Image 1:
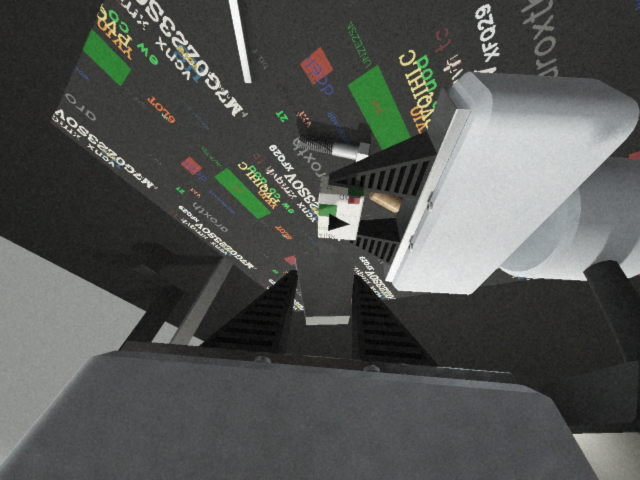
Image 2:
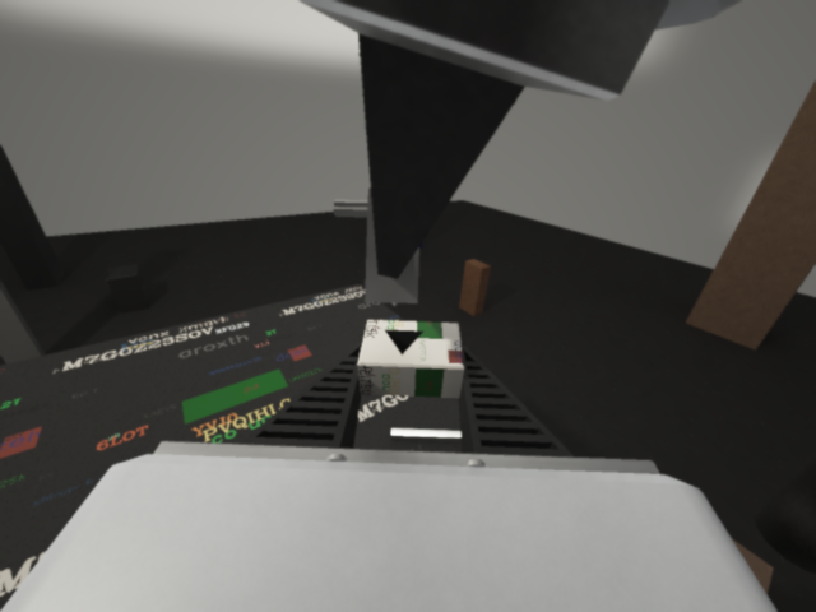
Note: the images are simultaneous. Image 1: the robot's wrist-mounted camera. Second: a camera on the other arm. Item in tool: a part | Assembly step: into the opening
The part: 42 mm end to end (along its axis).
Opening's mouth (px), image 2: (403, 338)
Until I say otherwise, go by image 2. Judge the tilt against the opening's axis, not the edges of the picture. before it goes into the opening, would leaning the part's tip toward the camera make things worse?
no
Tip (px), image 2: (396, 293)
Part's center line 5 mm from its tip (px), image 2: (395, 282)
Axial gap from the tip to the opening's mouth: 16 mm
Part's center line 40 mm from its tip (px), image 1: (327, 315)
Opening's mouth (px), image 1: (335, 223)
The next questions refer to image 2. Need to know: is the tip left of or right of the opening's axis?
Left
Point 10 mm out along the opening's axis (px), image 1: (335, 236)
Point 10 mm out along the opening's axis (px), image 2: (403, 316)
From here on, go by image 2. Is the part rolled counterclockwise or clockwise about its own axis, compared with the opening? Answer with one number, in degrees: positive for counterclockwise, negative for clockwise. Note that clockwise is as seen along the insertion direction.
0
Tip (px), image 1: (324, 246)
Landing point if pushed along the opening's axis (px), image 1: (326, 226)
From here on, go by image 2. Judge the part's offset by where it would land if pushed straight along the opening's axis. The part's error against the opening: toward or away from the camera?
Away
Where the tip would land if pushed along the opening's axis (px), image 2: (396, 327)
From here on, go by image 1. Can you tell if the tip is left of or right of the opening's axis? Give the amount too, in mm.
Left, 6 mm
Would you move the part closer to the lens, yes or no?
Yes
